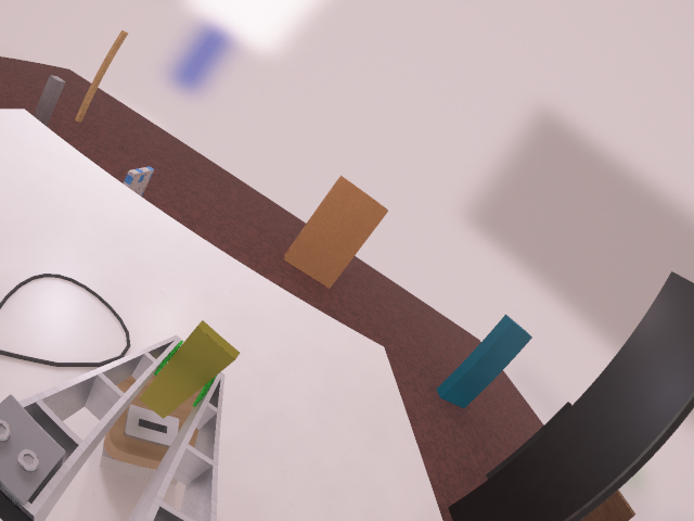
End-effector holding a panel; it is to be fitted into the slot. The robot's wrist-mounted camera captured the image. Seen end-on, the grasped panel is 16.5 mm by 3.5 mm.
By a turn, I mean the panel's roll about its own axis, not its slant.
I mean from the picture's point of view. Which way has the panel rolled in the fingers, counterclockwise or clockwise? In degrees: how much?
0°
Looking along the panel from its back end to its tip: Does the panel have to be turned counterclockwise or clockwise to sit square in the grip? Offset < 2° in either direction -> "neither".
neither
